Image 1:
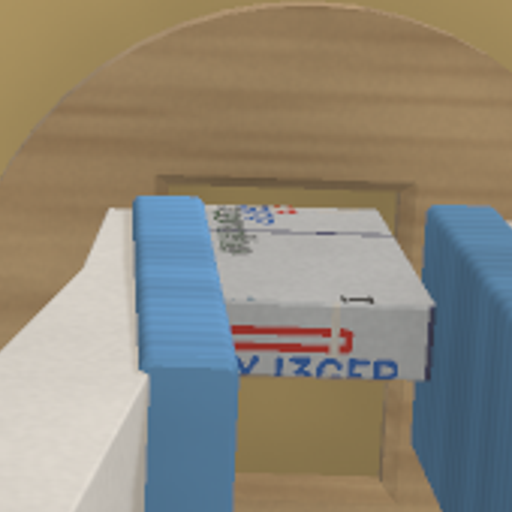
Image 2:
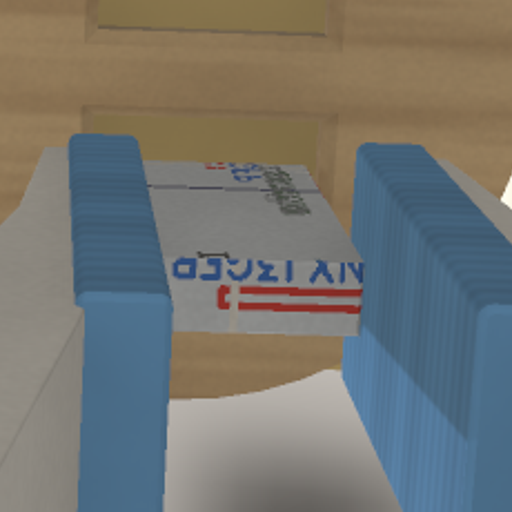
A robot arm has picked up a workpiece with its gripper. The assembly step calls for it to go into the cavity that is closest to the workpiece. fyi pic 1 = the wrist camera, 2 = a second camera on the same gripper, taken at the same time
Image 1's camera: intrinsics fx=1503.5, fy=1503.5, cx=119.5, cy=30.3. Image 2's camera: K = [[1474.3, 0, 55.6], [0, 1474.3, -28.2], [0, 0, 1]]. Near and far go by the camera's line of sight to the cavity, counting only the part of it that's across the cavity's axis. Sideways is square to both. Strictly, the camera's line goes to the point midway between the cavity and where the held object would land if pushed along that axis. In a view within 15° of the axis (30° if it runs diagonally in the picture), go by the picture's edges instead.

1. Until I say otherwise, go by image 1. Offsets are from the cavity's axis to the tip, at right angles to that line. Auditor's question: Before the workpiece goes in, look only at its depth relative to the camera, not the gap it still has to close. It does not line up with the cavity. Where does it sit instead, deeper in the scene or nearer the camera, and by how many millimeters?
Nearer the camera, 1.6 mm
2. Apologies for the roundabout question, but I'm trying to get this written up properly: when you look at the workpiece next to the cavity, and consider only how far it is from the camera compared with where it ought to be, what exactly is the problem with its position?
It's too close to the camera
